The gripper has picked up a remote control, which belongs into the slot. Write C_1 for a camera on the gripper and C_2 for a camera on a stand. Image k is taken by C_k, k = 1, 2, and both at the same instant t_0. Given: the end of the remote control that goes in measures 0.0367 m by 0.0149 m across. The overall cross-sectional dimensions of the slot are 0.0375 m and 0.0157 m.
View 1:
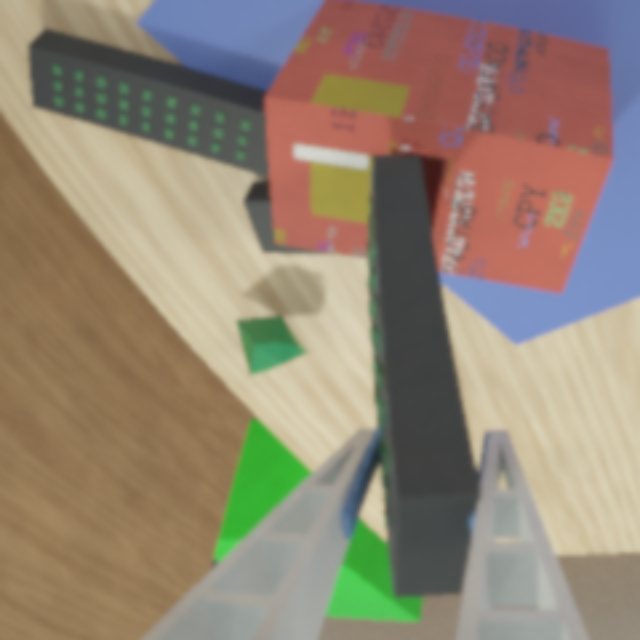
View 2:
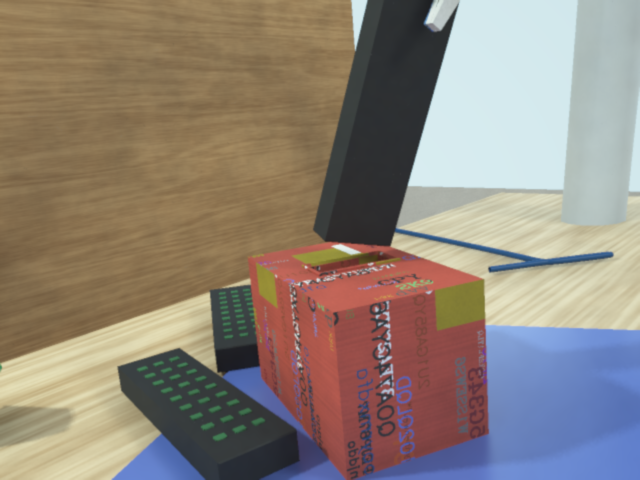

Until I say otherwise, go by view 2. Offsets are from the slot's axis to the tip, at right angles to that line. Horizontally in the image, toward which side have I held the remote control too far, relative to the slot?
The right.
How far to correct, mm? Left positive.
1.3 mm
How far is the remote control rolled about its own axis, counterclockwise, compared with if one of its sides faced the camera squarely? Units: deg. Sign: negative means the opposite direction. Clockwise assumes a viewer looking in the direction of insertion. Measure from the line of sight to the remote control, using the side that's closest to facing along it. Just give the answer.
31
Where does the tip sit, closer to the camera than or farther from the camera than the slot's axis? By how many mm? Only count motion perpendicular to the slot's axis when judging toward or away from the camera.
farther, 7.7 mm
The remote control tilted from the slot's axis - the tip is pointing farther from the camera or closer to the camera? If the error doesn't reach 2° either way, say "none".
farther
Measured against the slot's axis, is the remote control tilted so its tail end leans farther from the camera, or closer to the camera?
closer
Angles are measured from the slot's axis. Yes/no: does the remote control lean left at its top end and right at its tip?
no
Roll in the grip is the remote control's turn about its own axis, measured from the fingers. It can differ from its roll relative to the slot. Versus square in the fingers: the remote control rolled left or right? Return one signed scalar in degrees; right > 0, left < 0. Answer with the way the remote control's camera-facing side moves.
-11
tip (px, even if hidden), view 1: (391, 204)
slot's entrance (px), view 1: (414, 198)
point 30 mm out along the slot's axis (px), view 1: (398, 263)
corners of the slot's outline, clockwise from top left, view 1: (396, 152), (444, 161), (431, 240), (388, 232)
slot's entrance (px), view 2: (350, 261)
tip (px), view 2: (351, 239)
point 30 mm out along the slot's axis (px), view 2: (346, 199)
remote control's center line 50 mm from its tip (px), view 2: (377, 139)
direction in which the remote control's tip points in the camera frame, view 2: [-0.22, 0.93, 0.31]
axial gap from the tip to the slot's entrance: 9.2 mm
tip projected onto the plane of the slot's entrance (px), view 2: (353, 257)
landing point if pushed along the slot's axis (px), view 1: (397, 186)
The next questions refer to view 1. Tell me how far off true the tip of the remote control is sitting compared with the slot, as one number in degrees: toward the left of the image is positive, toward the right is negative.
11°
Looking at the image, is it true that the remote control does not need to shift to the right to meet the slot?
No
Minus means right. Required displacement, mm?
-6.9 mm
